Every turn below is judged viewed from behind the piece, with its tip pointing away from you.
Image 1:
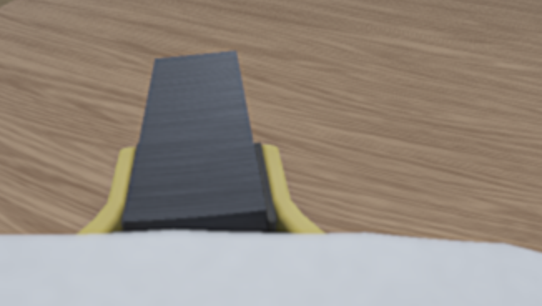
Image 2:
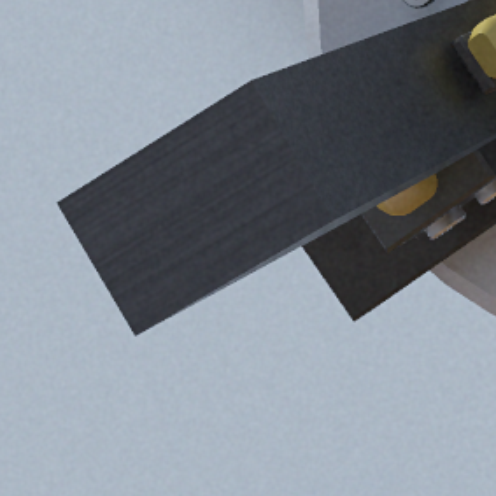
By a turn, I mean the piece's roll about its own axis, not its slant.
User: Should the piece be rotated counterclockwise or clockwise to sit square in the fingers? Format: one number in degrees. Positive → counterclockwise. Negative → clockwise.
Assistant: -5
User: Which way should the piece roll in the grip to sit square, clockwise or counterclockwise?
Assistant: clockwise
